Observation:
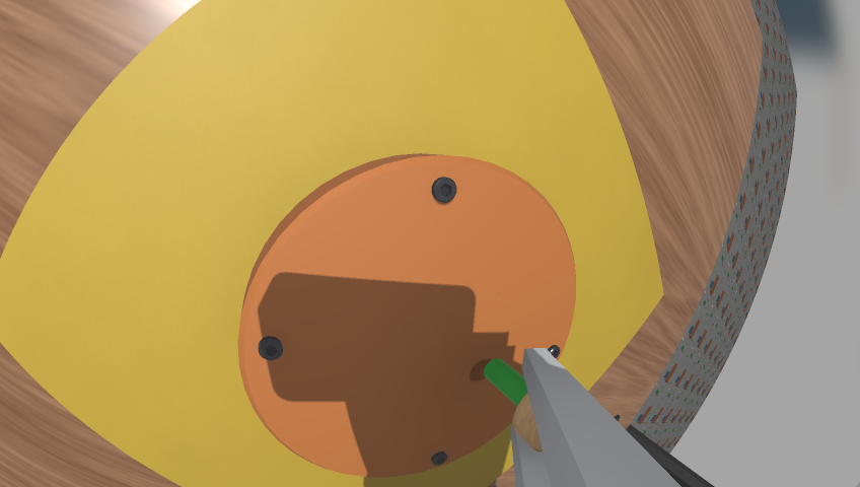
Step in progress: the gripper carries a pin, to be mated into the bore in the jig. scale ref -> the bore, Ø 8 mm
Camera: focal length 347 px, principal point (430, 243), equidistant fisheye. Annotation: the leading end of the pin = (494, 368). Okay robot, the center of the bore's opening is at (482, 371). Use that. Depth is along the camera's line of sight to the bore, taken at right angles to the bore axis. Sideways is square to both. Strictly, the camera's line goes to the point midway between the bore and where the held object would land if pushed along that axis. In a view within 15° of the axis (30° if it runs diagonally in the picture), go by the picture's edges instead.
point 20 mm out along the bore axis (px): (521, 411)
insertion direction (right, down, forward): [-0.41, -0.26, 0.88]
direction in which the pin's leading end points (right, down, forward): [-0.38, -0.17, 0.91]
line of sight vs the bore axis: 49.2 degrees
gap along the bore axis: 2.1 mm
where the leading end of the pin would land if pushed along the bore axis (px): (490, 365)
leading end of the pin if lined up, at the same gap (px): (486, 375)
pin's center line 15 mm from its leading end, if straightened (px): (524, 397)

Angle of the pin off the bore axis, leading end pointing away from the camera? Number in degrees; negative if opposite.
5.7

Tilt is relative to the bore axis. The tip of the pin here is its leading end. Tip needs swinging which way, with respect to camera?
Toward the camera.

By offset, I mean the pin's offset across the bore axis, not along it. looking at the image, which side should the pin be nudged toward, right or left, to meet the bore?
left

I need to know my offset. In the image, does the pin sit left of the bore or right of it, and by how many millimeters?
Right of it, 3.0 mm
